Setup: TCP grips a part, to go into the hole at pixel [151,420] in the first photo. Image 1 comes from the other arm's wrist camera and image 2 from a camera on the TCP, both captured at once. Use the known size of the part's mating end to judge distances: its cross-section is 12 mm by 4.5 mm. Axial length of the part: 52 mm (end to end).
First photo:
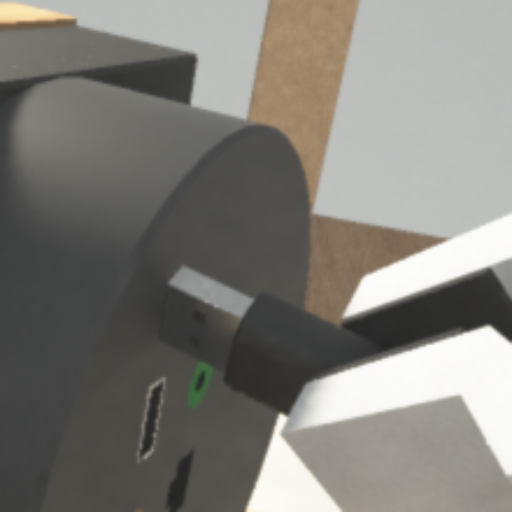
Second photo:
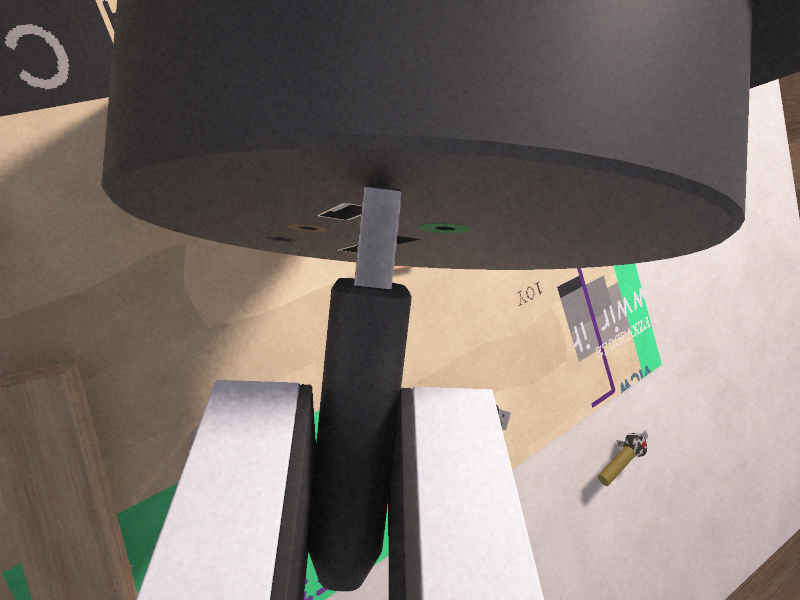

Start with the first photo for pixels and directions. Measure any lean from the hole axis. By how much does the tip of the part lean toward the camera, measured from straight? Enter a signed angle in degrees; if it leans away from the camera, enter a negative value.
5°
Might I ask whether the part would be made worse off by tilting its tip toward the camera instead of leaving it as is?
Yes
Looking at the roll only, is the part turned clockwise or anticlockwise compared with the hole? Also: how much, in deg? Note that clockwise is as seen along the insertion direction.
23 degrees anticlockwise
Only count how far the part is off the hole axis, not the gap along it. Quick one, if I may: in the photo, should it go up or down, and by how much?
Down, 18 mm
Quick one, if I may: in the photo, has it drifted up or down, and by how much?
Up, 18 mm
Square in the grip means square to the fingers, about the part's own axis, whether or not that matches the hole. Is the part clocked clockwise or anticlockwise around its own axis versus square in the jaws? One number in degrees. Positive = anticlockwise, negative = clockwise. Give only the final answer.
0
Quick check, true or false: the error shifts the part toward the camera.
True
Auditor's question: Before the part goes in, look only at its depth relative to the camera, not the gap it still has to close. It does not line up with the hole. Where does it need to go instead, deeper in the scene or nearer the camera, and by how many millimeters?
Deeper in the scene, 12 mm
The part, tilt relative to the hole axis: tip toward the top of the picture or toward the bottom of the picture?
Up
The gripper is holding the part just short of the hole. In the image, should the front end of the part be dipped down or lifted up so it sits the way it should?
down
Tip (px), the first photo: [169, 303]
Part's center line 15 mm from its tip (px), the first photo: [261, 347]
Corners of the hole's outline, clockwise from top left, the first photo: [149, 389], [164, 378], [152, 449], [137, 461]
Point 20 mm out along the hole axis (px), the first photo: [269, 462]
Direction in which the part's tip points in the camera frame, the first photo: [-0.87, -0.45, 0.21]
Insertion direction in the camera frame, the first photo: [-0.90, -0.32, 0.30]
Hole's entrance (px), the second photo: [345, 212]
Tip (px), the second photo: [381, 191]
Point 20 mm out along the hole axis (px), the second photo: [337, 332]
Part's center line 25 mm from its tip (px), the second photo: [361, 381]
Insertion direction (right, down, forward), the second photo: [0.06, -1.00, 0.04]
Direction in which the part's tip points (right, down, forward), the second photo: [0.11, -0.99, -0.12]
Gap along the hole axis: 1 mm
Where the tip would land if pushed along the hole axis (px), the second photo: [382, 182]
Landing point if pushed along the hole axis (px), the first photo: [162, 300]
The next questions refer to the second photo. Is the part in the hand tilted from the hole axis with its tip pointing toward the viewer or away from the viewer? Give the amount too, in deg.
9 degrees toward
